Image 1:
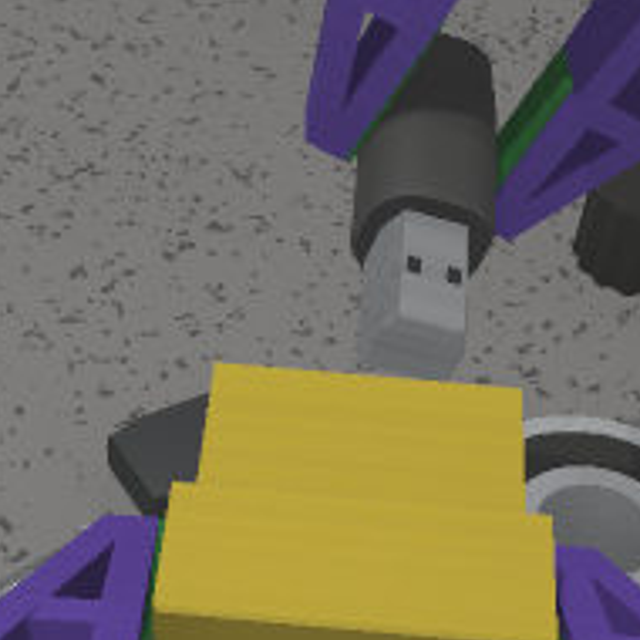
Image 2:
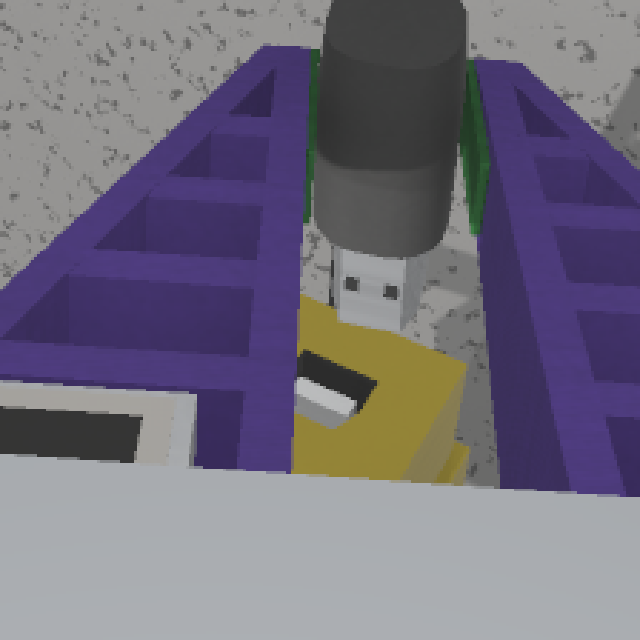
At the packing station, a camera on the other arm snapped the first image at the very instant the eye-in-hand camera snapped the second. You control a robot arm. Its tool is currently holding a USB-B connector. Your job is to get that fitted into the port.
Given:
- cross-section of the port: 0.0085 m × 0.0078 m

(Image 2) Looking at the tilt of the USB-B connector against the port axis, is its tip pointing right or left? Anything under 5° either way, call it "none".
none
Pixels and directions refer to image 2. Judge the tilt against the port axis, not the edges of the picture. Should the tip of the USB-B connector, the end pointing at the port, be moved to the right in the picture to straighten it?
No
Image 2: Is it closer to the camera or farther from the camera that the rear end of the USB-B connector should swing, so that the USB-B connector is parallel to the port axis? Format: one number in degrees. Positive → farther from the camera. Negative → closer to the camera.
+6
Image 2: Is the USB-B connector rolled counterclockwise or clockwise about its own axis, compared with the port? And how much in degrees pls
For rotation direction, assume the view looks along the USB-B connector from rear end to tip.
14° counterclockwise
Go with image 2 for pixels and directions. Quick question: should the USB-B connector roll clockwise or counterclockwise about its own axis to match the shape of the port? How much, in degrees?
14° clockwise
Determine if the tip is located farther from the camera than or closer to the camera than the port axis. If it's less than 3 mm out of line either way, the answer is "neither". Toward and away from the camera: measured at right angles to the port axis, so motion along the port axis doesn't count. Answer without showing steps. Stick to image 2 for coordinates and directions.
neither
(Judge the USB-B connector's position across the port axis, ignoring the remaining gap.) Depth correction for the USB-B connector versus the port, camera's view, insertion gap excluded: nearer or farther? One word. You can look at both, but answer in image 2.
farther
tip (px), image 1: (416, 349)
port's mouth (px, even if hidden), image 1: (355, 476)
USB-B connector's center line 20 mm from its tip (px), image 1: (424, 179)
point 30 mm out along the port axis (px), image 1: (371, 228)
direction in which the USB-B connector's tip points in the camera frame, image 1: [-0.10, 0.80, -0.59]
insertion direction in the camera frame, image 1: [-0.09, 0.73, -0.68]
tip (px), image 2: (376, 298)
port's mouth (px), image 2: (323, 390)
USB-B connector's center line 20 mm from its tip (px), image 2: (387, 144)
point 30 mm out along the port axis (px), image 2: (347, 155)
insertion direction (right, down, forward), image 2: [-0.06, 0.84, 0.54]
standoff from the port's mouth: 1.48 cm
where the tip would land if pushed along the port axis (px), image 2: (363, 407)
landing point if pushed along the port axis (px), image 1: (412, 481)
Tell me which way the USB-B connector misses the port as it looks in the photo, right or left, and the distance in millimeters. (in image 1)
Right, 4.3 millimeters
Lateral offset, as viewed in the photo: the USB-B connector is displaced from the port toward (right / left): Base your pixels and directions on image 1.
Right
